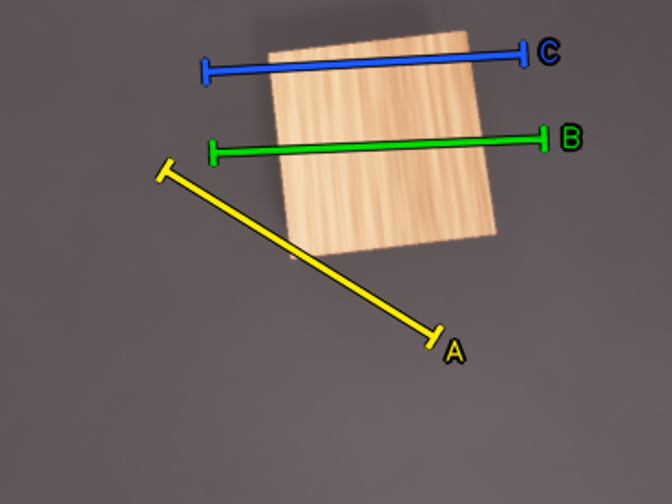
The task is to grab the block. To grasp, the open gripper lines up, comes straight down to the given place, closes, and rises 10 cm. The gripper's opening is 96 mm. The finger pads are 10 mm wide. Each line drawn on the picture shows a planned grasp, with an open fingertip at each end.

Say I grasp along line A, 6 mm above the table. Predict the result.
It slips out as the fingers close.
